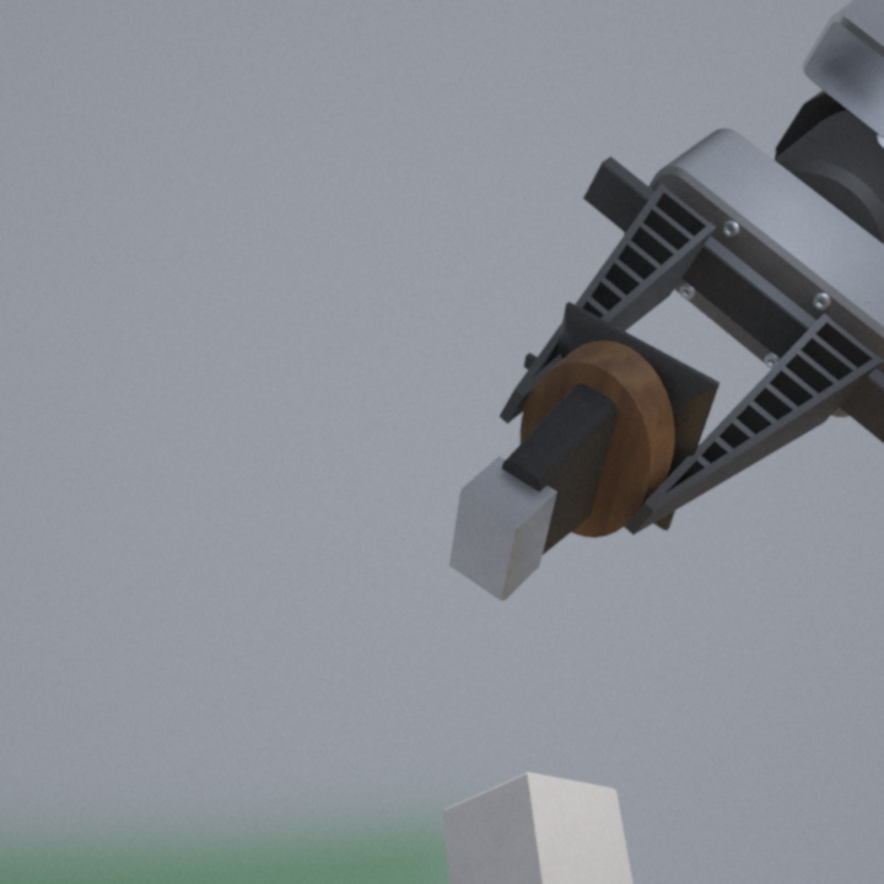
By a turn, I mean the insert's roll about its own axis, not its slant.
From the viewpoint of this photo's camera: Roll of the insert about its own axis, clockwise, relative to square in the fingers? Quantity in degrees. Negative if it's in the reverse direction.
-15
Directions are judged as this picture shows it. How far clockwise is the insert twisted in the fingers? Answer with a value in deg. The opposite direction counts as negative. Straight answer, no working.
-15
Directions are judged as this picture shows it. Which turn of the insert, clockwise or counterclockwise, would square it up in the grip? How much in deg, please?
Clockwise, 15°
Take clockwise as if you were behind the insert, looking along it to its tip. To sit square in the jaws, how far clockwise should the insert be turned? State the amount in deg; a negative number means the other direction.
-15
